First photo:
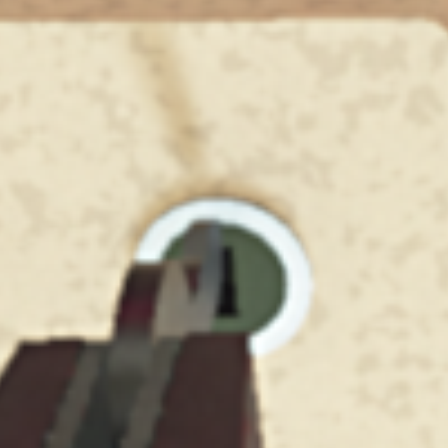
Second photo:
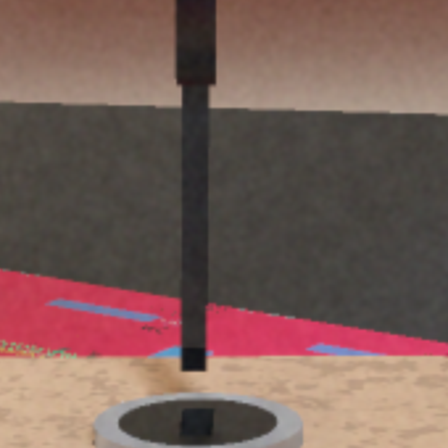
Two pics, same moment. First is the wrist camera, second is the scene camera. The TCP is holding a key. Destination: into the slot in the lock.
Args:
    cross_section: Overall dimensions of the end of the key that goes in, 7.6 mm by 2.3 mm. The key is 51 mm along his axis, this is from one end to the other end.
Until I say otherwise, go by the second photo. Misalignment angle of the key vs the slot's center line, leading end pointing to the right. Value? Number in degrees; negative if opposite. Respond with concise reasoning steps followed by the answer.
Leading end at [193, 368]
30 mm back along its center line: [196, 32]
If it were straight, that would be at [187, 32]
The difference has a component of 9.2 px to the right
At about 11.89 px/mm, that's 9.2 / 11.89 = 0.8 mm
Its back end leans asin(0.8 / 30) = 2° that way, so its leading end points to the left
Final answer: -2
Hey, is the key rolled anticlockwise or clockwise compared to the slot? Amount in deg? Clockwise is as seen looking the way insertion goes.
anticlockwise, 1°
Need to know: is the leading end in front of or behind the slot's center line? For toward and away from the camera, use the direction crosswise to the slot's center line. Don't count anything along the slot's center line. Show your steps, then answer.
The second photo: leading end at [193, 368], slot at [197, 422]
The first photo: leading end at [208, 229], slot at [222, 282]
Let g be the gap along the axis, d the offset away from the second photo's camera, and s the offset to the right in the second photo
s ≈ -0.2 mm
In the second photo it looks 4.8 mm out along the axis: 0.95 g + 0.3 d = 4.8
In the first photo it looks -4.6 mm out along the axis: 0.45 g - 0.84 d - 0.31 s = -4.6
Solving: g = 2.8 mm, d = 7.1 mm
Final answer: behind
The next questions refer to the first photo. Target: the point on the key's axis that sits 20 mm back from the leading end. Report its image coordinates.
[186, 321]
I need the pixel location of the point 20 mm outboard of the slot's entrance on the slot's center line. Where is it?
[197, 376]
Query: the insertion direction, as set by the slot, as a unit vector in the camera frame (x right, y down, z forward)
[-0.03, -0.51, 0.86]
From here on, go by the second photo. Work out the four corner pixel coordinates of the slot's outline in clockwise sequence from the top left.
[182, 408], [214, 408], [212, 436], [179, 436]
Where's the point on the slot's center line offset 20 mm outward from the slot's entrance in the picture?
[192, 195]
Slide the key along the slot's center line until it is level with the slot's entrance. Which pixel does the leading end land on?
[194, 398]
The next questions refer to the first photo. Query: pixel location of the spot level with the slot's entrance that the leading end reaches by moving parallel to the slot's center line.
[212, 217]
